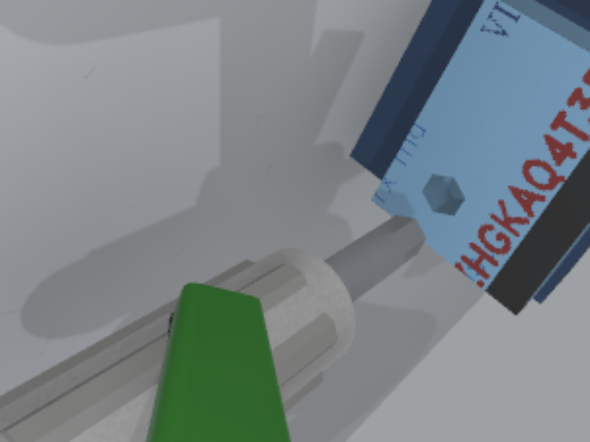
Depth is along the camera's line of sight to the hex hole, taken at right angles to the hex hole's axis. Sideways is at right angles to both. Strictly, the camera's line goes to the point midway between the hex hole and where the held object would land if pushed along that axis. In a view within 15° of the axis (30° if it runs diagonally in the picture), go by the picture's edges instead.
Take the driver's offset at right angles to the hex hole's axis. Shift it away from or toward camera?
Toward
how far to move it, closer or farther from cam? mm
closer, 6.0 mm
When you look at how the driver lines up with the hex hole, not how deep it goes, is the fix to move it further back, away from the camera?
No
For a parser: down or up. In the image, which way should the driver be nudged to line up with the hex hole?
up
